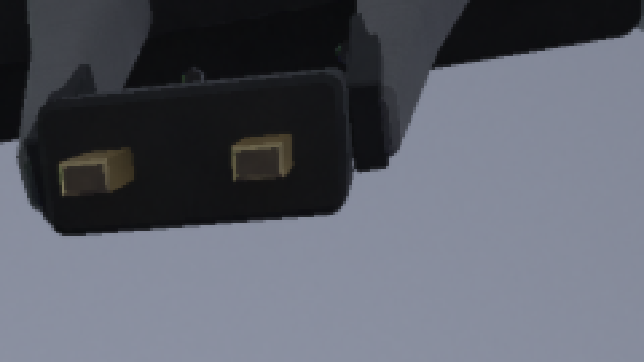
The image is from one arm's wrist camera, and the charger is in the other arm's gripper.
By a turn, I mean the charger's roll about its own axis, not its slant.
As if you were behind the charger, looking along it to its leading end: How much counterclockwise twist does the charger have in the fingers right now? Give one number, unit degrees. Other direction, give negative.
4
